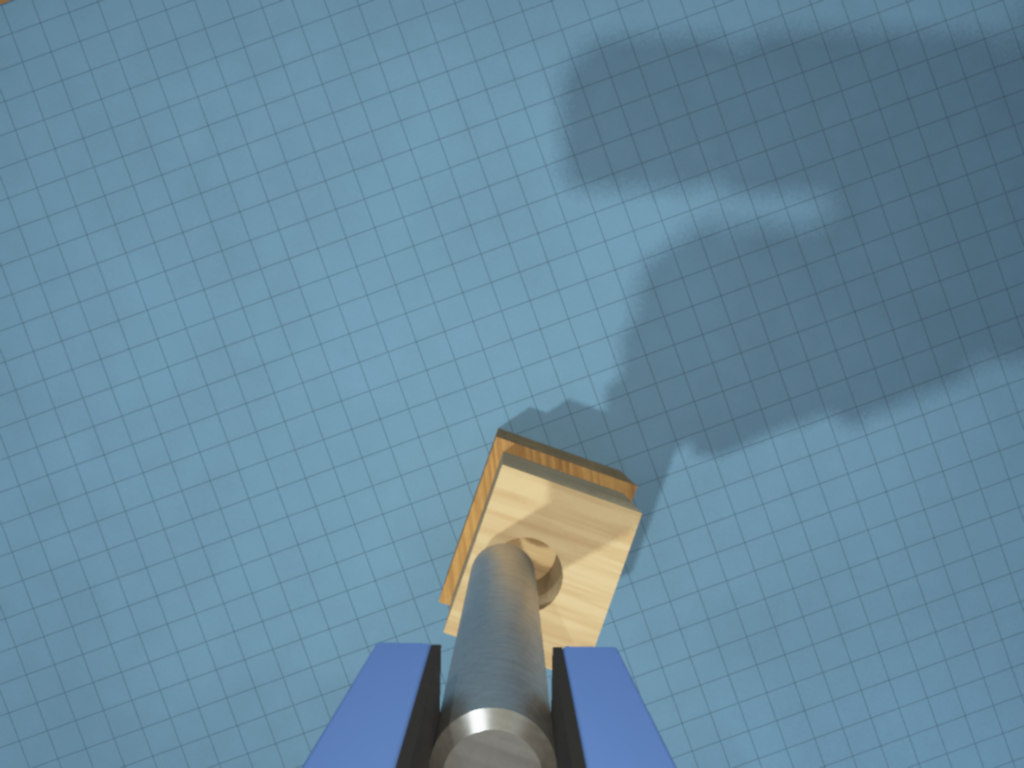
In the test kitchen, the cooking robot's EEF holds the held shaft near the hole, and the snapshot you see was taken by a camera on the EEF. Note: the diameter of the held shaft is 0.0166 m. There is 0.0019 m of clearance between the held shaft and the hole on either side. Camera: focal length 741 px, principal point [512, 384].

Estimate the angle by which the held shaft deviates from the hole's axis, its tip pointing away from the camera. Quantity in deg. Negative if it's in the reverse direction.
0
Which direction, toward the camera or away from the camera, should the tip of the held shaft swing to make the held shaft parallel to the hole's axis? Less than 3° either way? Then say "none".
none
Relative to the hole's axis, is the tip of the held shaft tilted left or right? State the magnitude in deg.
0°
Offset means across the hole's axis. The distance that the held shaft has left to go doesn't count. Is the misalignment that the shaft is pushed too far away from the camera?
No
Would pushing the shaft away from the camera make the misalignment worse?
No
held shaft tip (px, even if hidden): [502, 573]
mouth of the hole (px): [524, 575]
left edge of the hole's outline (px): [486, 576]
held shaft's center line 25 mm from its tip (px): [501, 603]
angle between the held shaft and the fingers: 0°
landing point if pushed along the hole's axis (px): [503, 566]
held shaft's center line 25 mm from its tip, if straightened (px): [501, 604]
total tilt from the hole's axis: 0°
